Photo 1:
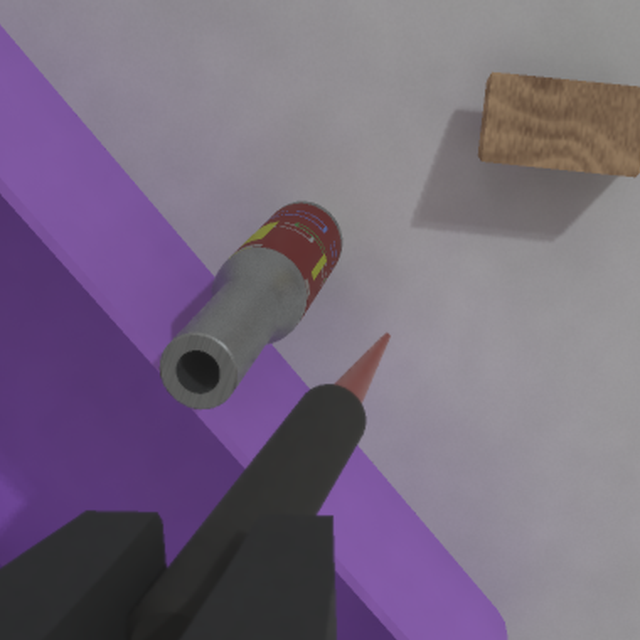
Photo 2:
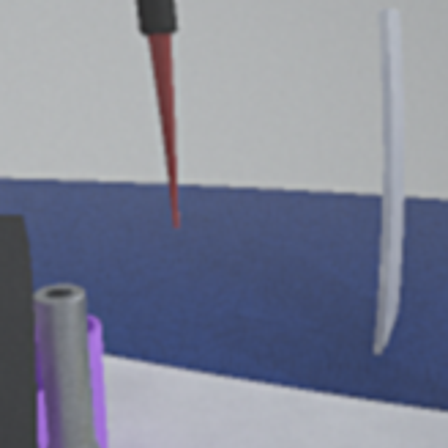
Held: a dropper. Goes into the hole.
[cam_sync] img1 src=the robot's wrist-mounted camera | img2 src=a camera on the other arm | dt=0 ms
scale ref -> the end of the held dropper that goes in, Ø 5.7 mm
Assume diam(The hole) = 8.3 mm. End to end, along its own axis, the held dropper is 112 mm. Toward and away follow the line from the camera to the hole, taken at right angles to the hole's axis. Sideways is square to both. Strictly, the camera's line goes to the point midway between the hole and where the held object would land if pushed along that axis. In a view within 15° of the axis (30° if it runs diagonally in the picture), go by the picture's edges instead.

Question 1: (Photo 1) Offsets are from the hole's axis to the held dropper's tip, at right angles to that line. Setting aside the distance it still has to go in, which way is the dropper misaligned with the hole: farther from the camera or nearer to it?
Nearer

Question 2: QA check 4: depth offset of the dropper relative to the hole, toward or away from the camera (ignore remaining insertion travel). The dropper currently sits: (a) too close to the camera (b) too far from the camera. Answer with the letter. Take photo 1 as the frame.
a
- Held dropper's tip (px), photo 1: (386, 336)
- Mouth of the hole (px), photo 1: (198, 372)
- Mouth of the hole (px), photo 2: (58, 293)
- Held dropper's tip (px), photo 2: (176, 227)
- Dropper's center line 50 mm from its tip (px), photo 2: (156, 14)
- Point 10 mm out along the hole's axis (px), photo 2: (55, 259)
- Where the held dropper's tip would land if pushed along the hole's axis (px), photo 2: (179, 318)
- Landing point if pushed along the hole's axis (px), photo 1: (399, 303)
